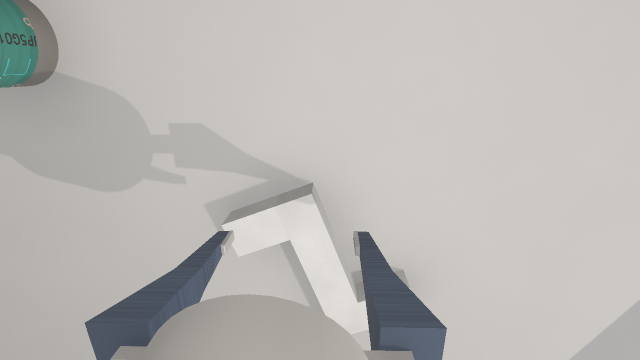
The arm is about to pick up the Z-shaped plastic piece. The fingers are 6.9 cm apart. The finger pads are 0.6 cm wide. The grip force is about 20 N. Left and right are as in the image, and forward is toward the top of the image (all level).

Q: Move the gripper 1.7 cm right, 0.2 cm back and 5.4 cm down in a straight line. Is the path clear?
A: No
